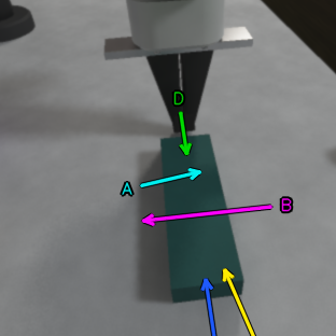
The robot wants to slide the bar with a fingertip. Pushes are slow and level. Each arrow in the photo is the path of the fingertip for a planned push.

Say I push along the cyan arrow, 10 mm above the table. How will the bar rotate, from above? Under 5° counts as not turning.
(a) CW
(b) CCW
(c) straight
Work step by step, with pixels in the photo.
The push goes from [141, 185] to [199, 172].
In the photo, it goes mostly right.
The center of mass is at [194, 203].
The push's line passes above the center of mass.
Pushing right, above the center of mass, turns it clockwise.
Answer: a
